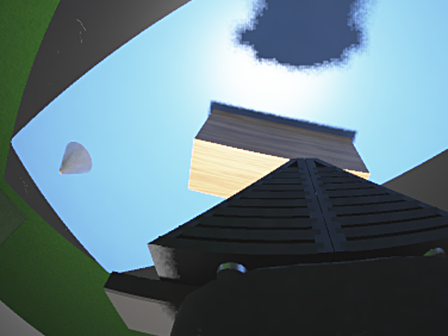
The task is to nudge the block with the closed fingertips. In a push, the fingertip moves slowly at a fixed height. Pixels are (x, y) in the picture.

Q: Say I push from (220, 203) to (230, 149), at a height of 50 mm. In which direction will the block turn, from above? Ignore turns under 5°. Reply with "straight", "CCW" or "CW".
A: CW
